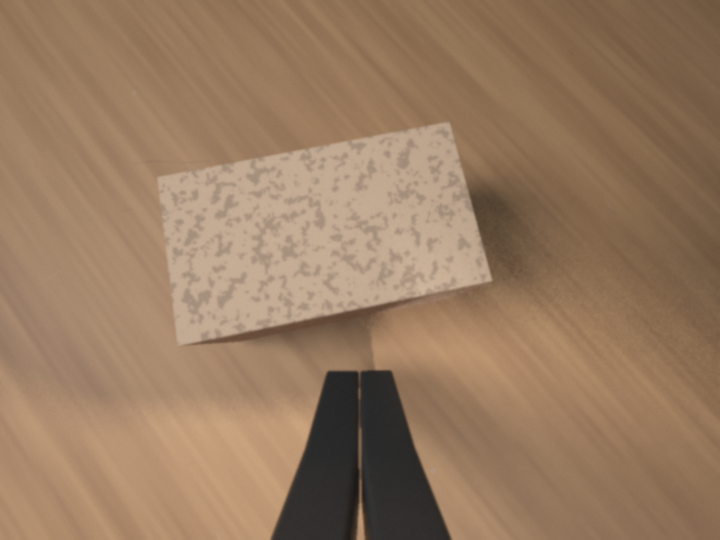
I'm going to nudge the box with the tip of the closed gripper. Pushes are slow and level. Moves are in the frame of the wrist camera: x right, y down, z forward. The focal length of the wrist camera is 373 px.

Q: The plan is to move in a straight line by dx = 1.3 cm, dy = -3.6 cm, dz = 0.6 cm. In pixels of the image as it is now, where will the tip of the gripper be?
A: (406, 260)

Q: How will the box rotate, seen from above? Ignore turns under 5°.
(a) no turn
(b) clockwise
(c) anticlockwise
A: c

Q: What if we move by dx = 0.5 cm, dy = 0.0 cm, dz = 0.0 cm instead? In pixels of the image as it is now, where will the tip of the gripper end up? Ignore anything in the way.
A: (378, 394)
